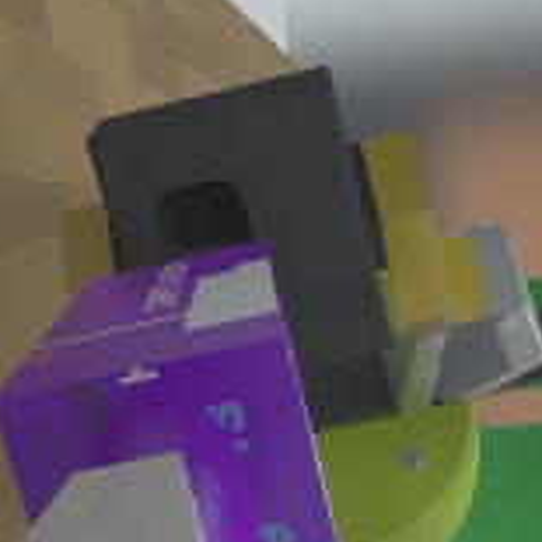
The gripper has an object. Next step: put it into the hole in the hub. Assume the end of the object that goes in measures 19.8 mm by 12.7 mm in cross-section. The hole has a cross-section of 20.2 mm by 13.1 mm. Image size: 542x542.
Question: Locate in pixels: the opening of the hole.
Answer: (210,249)
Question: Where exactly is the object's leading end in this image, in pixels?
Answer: (206,311)
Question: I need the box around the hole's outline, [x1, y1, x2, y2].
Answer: [156, 179, 263, 316]
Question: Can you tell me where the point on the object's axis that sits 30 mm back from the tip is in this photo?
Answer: (190,417)
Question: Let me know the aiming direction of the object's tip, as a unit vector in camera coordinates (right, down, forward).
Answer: [0.00, -0.25, 0.97]
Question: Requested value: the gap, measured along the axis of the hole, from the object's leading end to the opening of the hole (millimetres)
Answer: 12.1 mm
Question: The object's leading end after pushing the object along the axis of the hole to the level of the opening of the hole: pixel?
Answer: (211,280)
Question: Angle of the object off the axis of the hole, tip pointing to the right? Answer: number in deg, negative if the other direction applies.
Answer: 0
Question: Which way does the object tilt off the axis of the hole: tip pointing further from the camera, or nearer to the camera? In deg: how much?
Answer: nearer, 1°
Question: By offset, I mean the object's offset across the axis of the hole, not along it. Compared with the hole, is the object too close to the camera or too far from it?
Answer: Too far
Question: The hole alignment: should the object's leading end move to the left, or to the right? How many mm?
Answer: left, 1.0 mm
